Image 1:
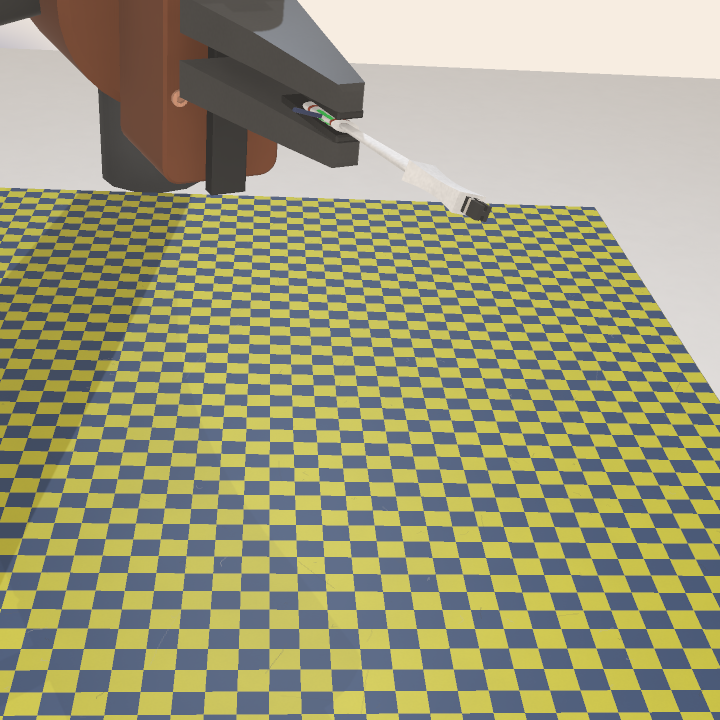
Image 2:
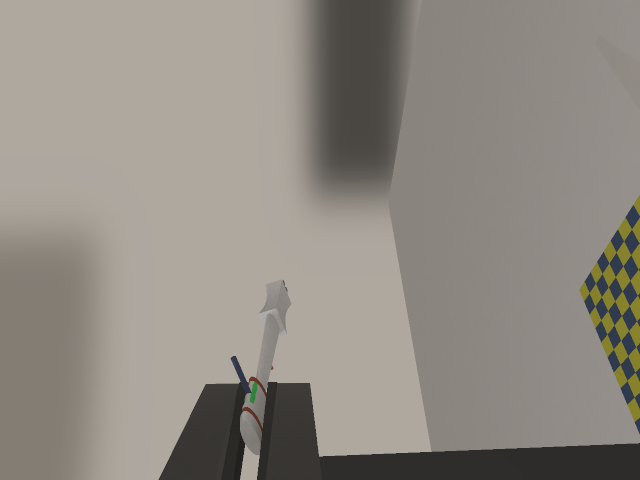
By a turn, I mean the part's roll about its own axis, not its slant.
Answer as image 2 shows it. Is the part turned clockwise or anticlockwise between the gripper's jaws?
Anticlockwise

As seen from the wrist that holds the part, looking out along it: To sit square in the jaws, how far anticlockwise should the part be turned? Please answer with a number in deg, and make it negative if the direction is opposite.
-18

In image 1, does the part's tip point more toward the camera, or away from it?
Toward

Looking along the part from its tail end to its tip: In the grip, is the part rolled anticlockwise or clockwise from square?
Anticlockwise

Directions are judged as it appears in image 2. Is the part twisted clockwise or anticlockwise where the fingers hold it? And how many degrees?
18 deg anticlockwise
